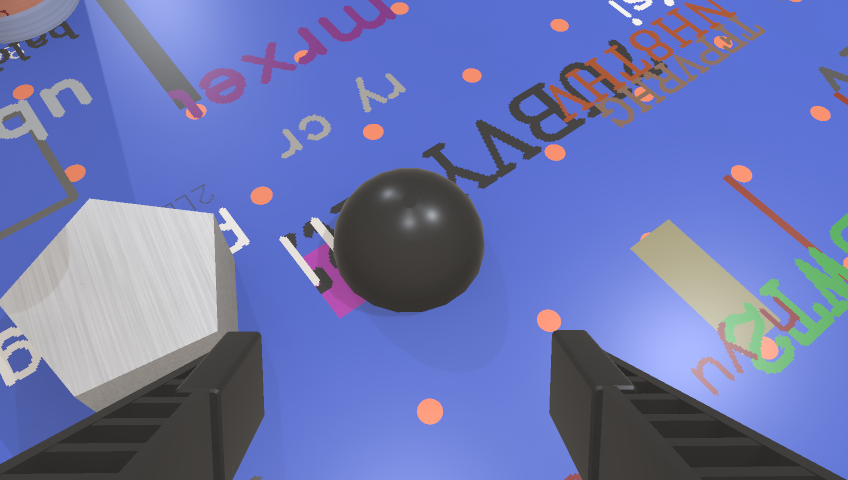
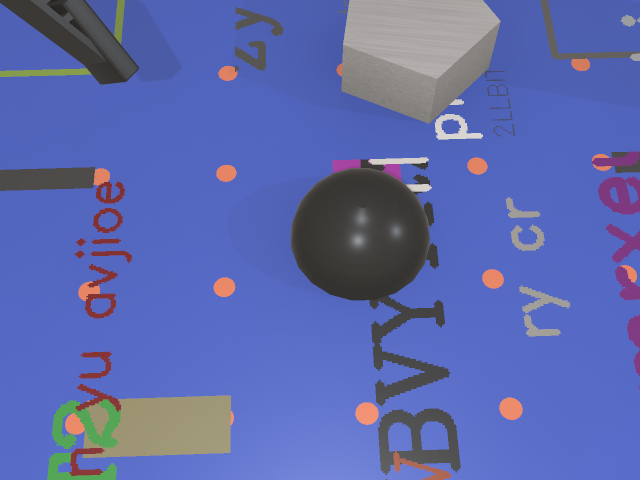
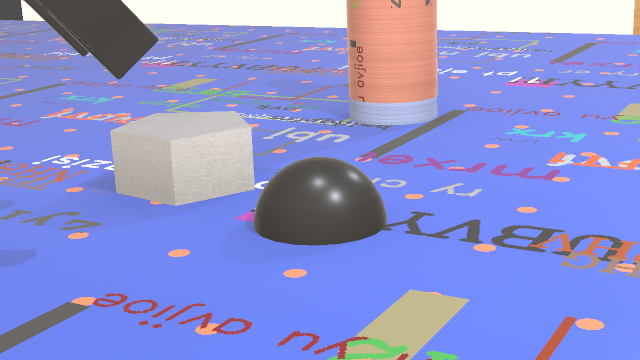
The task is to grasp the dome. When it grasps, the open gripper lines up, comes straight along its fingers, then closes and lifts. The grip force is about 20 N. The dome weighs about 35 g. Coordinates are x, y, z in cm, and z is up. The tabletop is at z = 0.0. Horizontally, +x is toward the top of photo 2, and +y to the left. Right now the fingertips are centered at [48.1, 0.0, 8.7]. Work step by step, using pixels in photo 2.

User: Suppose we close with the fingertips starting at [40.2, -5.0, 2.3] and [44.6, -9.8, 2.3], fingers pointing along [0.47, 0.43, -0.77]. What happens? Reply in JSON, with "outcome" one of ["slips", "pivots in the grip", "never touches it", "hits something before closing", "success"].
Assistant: Open fingertips: [316, 276] and [430, 182]
Their height above the table: 2.3 cm
Way in: clear.
The fingers overlap it by 0.7 cm from their tips.
They meet a corner or a slope.
That's too steep for friction to hold.
Answer: {"outcome": "slips"}
